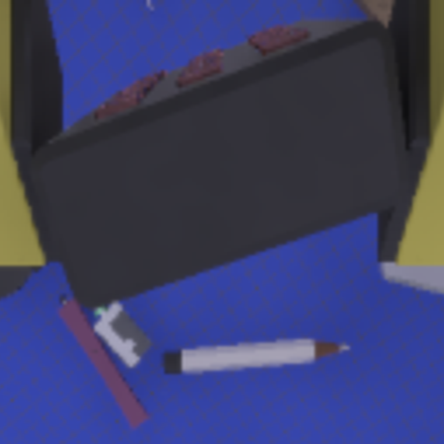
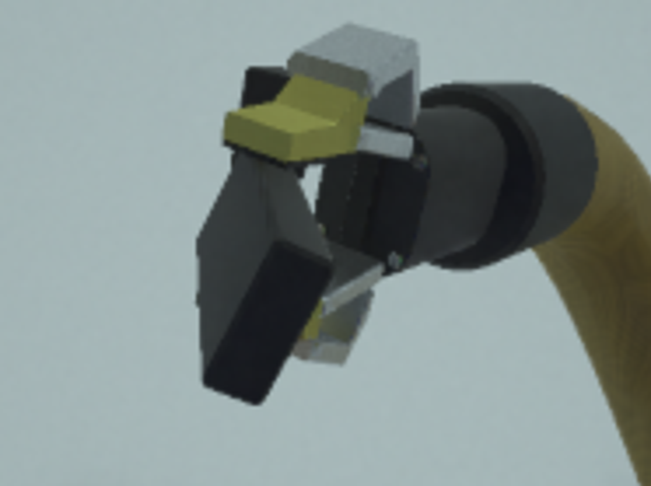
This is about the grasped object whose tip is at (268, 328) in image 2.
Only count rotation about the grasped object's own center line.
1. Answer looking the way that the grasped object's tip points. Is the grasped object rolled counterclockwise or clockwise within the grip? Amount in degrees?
16° counterclockwise
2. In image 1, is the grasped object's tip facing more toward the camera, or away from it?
away
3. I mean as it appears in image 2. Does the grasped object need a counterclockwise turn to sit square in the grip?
yes
